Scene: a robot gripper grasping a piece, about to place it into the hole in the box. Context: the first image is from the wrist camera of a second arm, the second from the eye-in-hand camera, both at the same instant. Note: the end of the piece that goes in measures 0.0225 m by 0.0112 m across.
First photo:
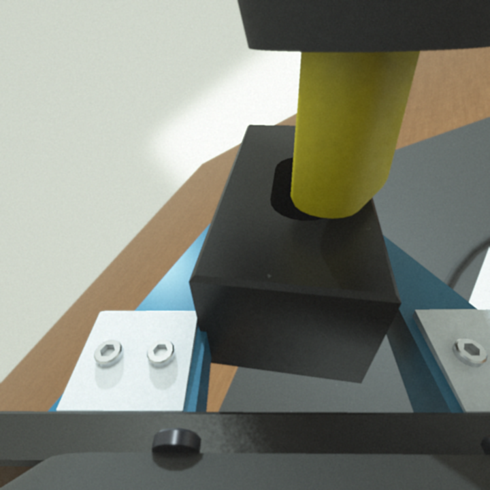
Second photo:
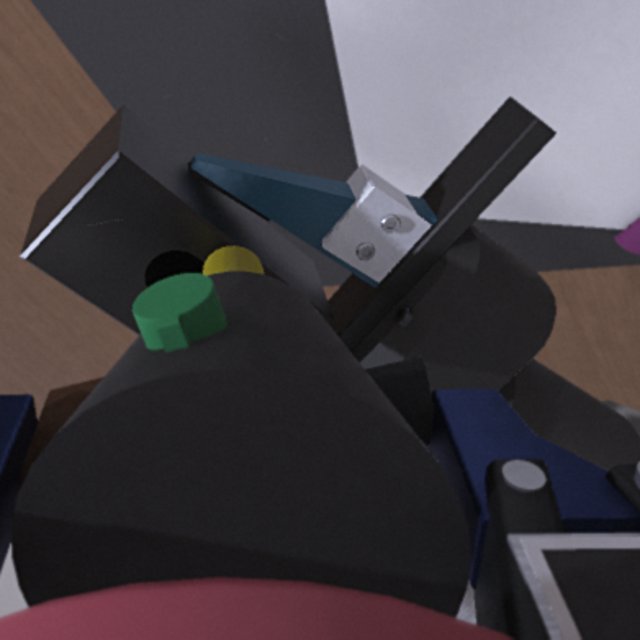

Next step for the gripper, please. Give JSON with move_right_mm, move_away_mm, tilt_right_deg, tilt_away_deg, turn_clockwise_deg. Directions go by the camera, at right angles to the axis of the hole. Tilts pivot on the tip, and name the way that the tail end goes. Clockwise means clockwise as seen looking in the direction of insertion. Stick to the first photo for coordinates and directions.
{"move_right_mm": -6.7, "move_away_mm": 4.8, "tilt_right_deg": 1, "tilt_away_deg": -7, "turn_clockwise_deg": -30}
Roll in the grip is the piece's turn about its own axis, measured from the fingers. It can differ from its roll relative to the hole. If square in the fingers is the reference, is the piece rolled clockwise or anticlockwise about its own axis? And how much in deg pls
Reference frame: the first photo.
15 deg anticlockwise
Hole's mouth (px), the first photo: (303, 184)
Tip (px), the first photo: (340, 190)
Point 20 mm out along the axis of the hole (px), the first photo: (316, 69)
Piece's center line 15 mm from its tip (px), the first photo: (356, 96)
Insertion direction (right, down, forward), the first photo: [0.03, 0.75, 0.67]
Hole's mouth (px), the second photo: (197, 293)
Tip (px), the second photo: (241, 295)
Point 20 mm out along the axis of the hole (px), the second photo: (204, 358)
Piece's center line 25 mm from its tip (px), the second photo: (241, 371)
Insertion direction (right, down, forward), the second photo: [-0.11, -0.50, 0.86]
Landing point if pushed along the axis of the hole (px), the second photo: (240, 288)
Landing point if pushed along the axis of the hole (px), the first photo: (338, 202)
